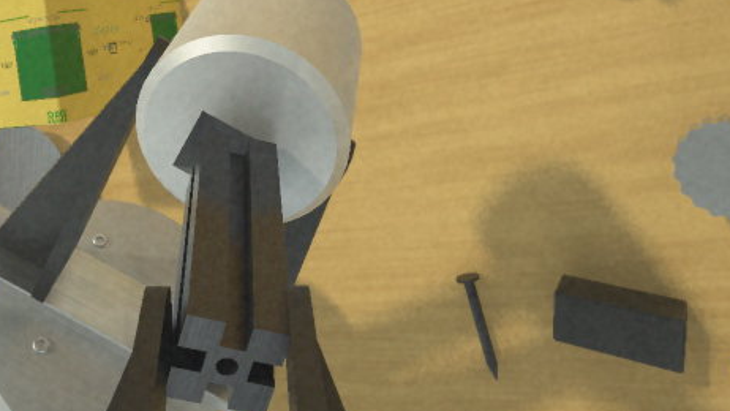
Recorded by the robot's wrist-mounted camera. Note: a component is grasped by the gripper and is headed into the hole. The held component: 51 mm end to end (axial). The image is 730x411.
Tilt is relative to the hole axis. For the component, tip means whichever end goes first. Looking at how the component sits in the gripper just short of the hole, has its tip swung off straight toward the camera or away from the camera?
Its tip has swung 5° away from the camera.
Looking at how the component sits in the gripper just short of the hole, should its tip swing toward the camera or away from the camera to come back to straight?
Its tip should swing 5° toward the camera.
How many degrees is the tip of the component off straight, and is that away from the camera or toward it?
5°, away from the camera
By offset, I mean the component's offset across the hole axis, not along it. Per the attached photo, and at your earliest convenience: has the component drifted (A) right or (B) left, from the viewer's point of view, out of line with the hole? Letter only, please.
A
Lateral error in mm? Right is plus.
3 mm
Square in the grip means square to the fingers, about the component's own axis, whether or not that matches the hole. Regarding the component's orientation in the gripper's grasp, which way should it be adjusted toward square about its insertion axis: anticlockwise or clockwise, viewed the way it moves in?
Anticlockwise
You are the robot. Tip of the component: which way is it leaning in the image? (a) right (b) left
b
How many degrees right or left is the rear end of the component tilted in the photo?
10° right.
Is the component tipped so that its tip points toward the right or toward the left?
Its tip points toward the left.
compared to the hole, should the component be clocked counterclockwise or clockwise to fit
clockwise
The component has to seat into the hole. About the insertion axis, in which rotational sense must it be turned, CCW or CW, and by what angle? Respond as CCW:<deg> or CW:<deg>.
CW:12
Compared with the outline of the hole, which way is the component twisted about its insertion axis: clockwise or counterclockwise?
It's twisted counterclockwise.
